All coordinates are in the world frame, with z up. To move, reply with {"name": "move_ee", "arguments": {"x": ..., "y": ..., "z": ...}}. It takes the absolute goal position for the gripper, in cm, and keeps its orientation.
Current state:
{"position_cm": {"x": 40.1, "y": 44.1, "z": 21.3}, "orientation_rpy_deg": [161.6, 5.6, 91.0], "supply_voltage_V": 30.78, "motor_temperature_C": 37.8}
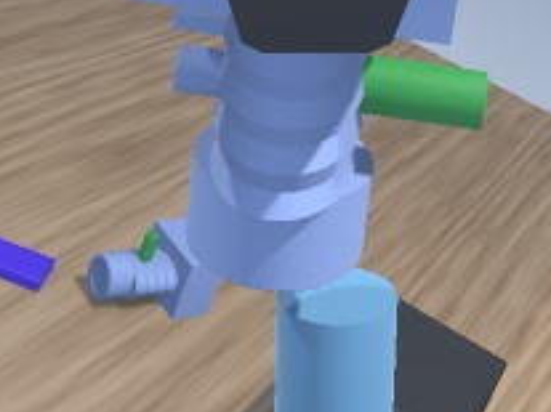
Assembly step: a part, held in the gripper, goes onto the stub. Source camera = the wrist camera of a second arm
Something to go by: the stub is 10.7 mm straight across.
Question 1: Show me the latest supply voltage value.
30.78 V
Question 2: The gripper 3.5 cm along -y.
{"name": "move_ee", "arguments": {"x": 40.1, "y": 40.6, "z": 21.3}}
